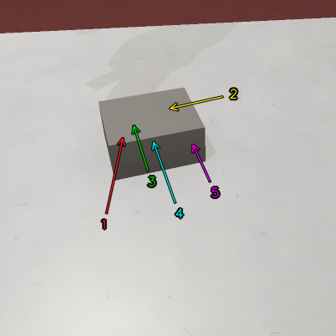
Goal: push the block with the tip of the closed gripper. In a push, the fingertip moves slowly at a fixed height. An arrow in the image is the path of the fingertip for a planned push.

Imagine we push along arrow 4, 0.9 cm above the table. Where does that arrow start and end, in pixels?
From (175, 202) to (153, 142)

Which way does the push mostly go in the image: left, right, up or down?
up

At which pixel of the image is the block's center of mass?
(151, 131)

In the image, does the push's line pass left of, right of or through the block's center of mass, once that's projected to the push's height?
Through it

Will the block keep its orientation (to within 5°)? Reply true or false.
true
